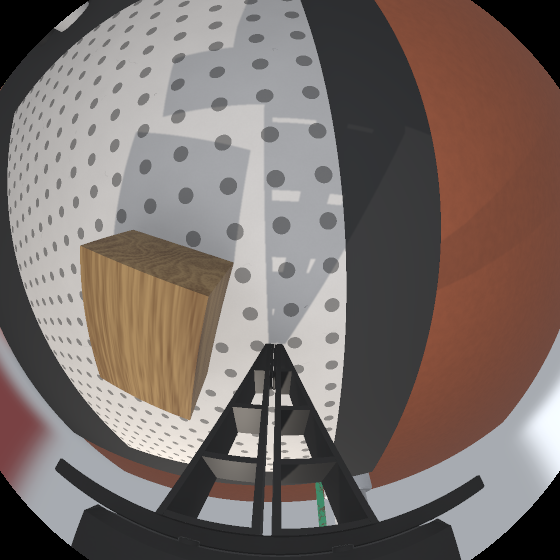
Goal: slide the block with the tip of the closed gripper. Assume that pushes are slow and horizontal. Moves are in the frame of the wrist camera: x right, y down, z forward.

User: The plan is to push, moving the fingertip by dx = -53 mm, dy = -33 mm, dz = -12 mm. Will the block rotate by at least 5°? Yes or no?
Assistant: Yes
